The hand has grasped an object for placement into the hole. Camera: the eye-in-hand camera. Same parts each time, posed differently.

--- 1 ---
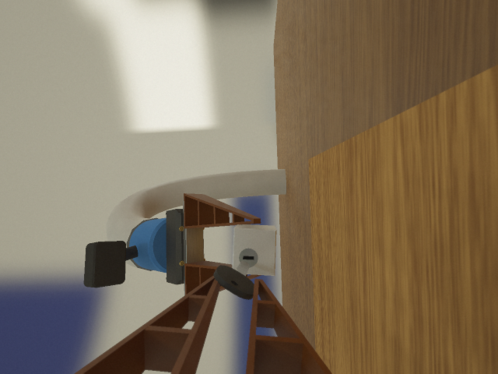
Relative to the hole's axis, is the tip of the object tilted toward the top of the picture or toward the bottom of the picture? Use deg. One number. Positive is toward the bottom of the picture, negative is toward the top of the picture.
0
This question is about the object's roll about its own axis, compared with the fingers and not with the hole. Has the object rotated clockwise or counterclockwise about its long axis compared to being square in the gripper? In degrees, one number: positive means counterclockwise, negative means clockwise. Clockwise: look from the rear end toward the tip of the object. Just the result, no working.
-27
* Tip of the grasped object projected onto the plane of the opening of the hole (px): (245, 261)

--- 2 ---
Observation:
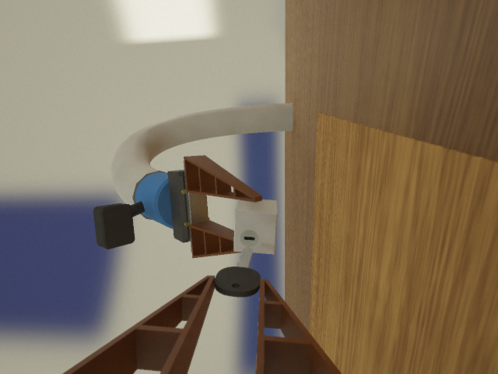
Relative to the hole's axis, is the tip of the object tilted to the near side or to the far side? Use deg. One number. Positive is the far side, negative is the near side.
2
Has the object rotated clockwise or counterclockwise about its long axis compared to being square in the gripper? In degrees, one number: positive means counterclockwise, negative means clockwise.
0
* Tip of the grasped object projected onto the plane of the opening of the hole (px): (249, 240)

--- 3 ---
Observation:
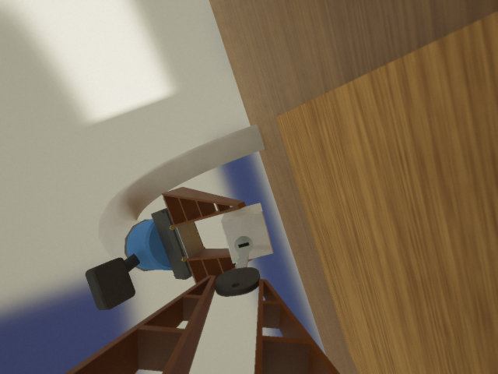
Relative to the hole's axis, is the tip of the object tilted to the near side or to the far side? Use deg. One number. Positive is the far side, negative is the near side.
-1
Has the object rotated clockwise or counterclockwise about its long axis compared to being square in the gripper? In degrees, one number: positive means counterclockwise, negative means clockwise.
13
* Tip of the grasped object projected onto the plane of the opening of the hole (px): (244, 246)

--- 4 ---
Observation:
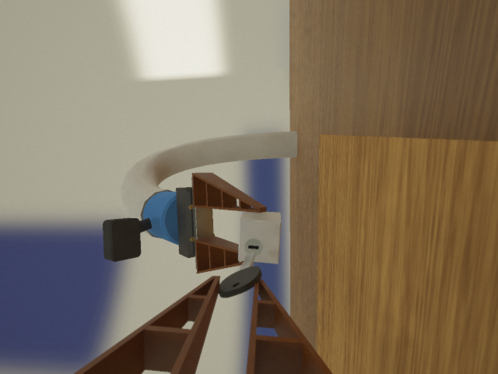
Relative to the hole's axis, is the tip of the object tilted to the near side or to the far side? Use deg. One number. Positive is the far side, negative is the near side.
1
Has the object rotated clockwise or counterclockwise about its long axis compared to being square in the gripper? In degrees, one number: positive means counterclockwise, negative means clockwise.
27
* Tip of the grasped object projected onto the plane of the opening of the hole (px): (252, 245)

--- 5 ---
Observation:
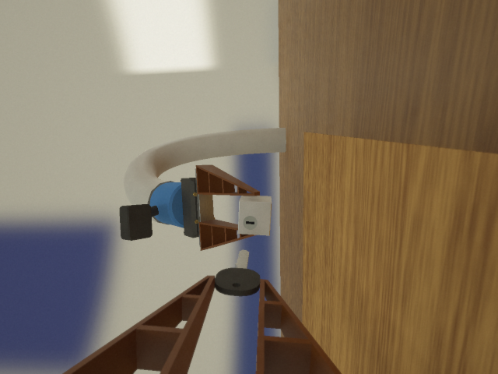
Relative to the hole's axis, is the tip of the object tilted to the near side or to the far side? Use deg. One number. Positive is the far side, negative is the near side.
0
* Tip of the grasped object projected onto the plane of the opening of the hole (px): (250, 222)
